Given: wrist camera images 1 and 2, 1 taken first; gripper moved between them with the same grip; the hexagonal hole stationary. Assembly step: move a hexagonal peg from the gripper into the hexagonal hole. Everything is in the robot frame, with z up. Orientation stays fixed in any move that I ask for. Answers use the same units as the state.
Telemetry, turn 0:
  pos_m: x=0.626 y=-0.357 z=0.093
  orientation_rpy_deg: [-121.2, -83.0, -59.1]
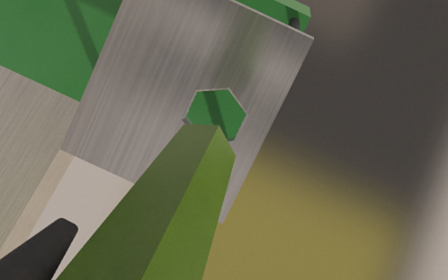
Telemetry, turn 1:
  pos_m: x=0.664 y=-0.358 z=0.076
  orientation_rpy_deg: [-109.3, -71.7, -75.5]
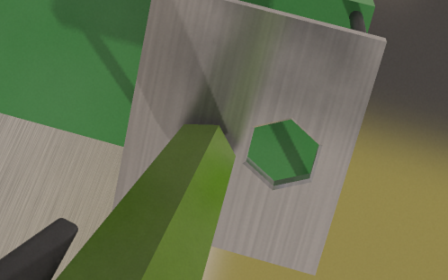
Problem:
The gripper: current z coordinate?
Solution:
0.076
